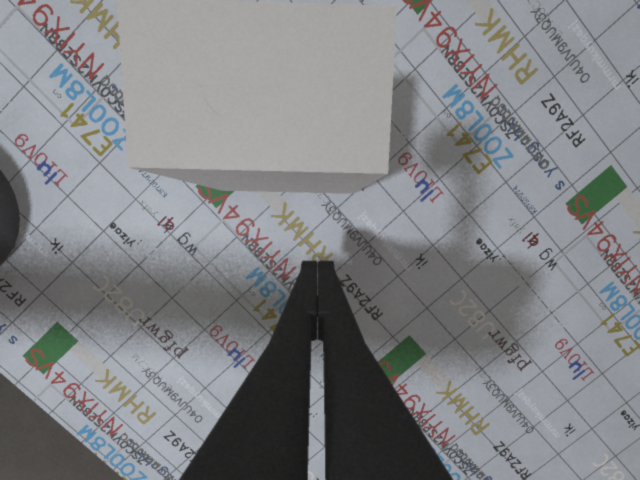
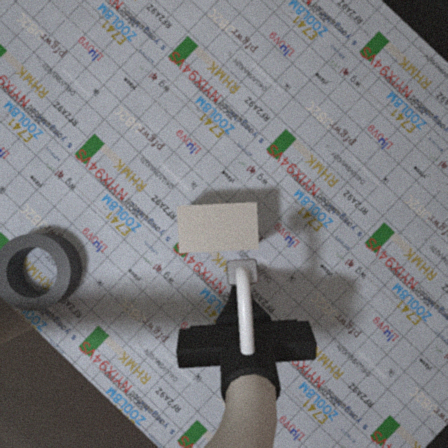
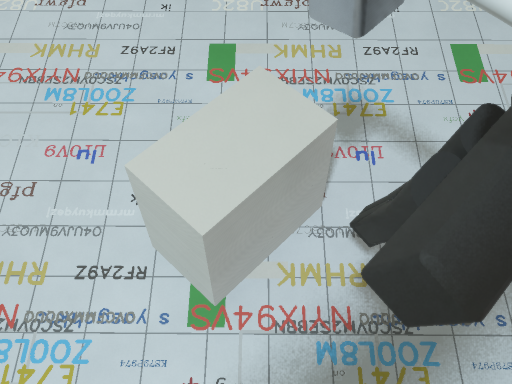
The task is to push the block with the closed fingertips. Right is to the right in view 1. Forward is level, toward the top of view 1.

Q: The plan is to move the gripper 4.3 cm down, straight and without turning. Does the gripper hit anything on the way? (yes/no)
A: no
